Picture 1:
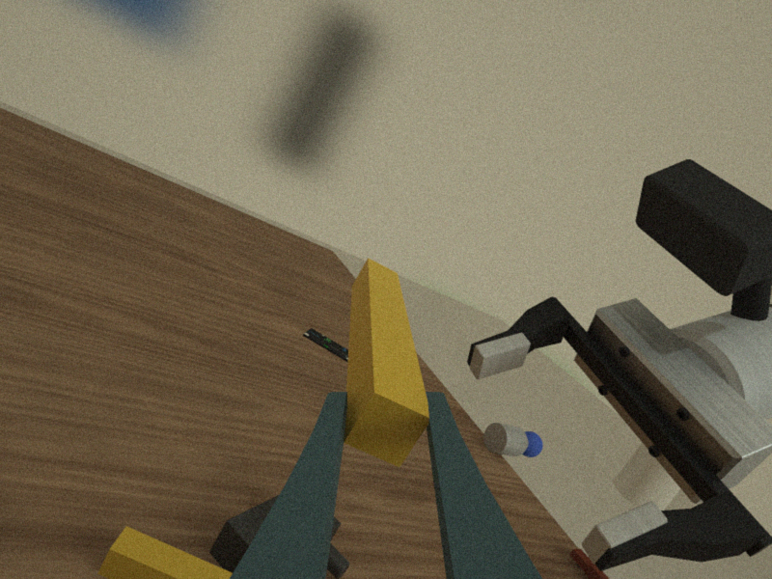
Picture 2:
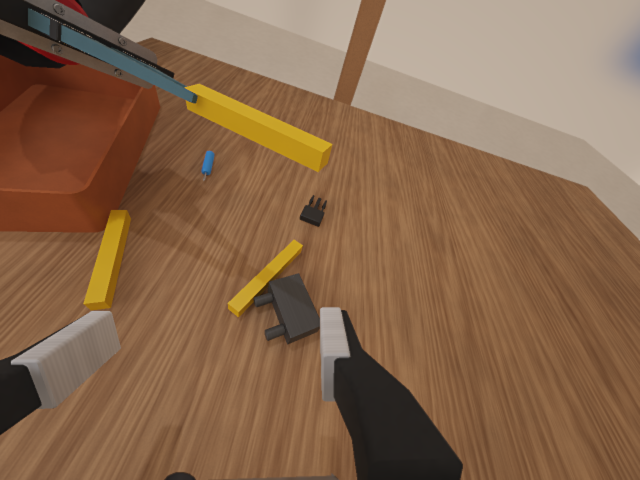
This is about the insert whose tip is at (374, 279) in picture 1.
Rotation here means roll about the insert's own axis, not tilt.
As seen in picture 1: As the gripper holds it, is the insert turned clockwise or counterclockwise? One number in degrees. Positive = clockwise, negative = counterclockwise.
29
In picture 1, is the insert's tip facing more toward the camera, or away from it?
Away
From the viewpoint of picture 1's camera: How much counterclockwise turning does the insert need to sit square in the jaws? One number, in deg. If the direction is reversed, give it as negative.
29
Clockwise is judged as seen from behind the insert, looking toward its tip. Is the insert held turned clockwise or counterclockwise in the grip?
Clockwise
